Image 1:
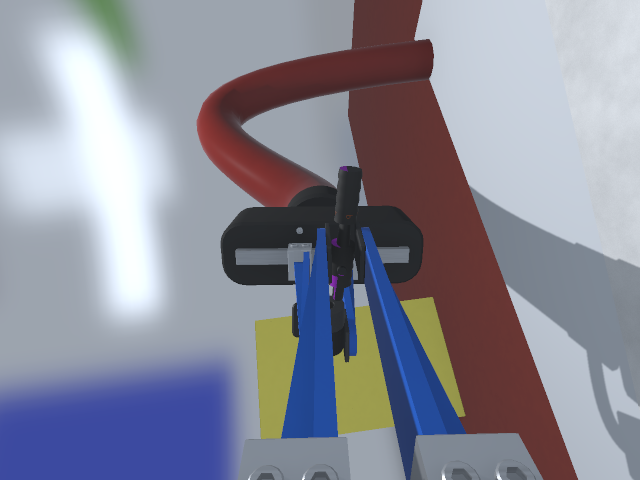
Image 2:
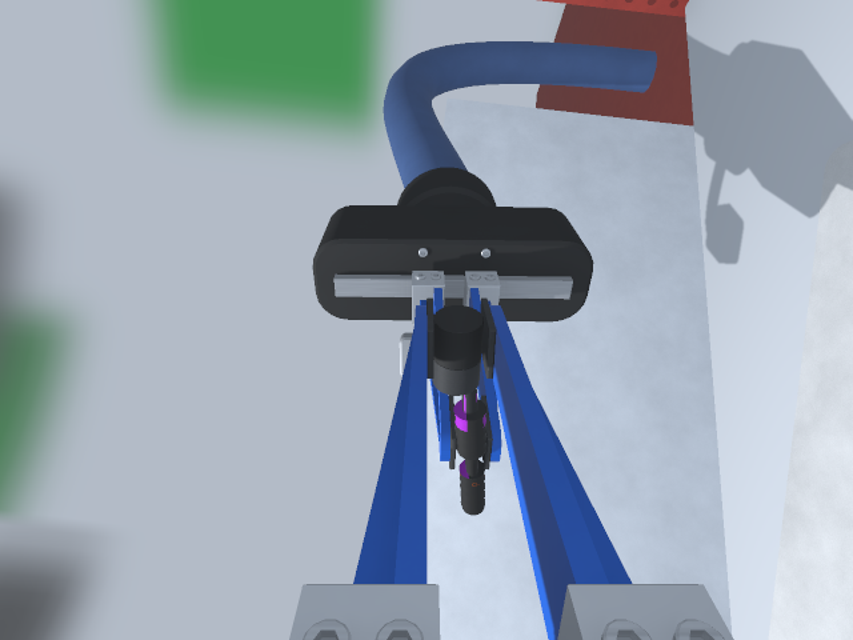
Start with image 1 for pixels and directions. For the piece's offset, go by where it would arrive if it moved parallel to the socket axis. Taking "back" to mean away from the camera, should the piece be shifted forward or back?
forward
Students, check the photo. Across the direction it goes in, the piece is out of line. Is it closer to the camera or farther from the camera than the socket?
Farther
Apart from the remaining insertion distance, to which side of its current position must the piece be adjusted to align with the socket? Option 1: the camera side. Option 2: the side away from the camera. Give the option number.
1
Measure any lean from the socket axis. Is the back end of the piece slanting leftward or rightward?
It slants rightward.
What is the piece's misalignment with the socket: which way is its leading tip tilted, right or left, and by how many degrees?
Left, 4 degrees
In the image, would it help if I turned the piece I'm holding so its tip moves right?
Yes
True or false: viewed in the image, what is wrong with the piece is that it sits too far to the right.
True
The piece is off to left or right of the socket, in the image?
Right
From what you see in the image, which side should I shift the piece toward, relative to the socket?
The left
